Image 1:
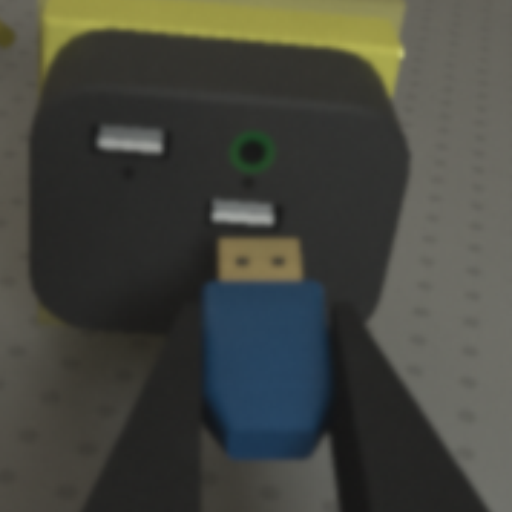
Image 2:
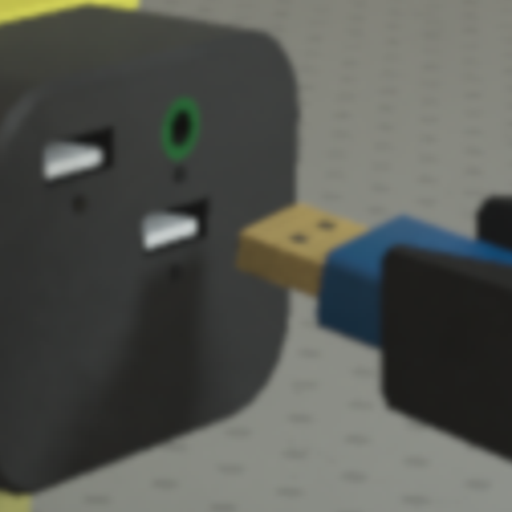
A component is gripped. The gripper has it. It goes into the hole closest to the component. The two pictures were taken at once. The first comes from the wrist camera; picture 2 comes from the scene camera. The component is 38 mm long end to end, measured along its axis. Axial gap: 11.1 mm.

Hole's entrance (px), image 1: [243, 215]
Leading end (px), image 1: [257, 248]
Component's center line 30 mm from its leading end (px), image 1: [267, 397]
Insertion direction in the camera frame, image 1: [-0.01, -0.58, 0.81]
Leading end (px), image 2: [267, 234]
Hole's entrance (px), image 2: [176, 227]
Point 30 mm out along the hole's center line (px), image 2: [407, 275]
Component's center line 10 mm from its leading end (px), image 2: [343, 263]
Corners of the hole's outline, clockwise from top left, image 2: [145, 216], [209, 196], [207, 238], [143, 258]
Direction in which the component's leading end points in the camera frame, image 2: [-0.78, -0.31, 0.54]
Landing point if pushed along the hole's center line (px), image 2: [185, 217]
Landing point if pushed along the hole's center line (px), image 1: [254, 212]
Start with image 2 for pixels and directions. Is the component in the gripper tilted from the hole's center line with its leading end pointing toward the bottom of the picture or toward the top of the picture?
Up
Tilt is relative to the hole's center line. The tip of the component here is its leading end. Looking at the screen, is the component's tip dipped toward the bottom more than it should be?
No
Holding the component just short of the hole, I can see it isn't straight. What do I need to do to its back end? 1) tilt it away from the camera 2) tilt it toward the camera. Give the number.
2
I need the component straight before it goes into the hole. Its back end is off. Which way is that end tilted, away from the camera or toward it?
Away from the camera.
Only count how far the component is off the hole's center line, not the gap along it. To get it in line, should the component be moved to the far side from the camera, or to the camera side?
To the camera side, 1.3 mm.
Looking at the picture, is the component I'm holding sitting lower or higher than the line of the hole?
higher
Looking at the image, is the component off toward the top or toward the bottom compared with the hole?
It's off toward the top of the image.
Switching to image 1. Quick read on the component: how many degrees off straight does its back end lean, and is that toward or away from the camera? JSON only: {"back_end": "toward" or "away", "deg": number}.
{"back_end": "away", "deg": 8}
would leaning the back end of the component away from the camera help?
no
